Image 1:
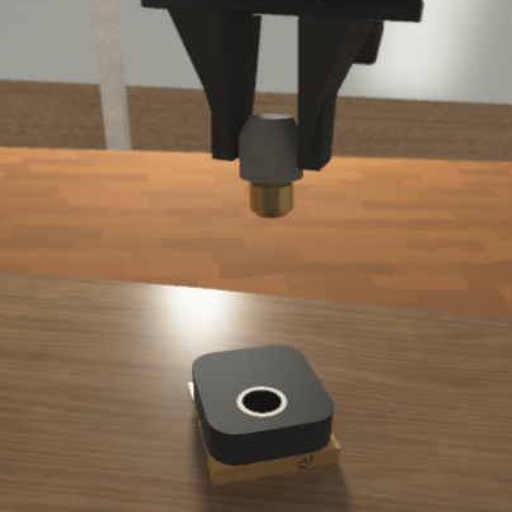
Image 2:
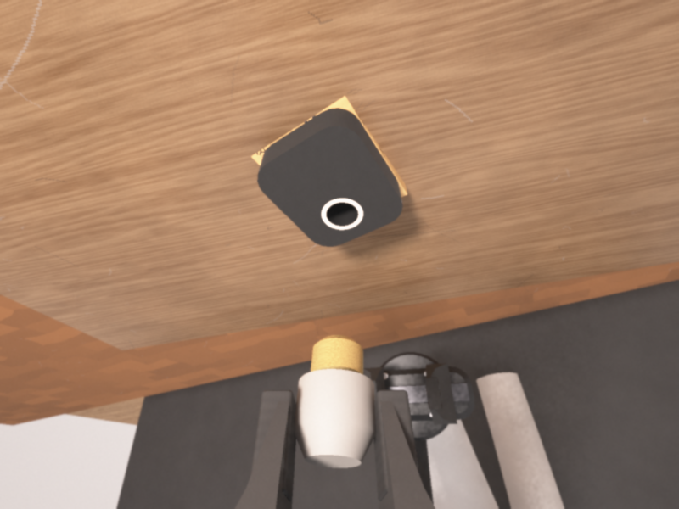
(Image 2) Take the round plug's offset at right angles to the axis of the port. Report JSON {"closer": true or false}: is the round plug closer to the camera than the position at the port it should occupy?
{"closer": true}
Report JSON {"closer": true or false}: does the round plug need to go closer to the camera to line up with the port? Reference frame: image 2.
{"closer": false}
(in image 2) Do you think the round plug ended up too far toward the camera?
Yes
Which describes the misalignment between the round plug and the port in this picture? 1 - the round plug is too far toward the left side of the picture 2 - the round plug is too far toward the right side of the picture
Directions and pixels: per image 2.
1
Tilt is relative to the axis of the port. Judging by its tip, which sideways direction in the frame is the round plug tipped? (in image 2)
Right
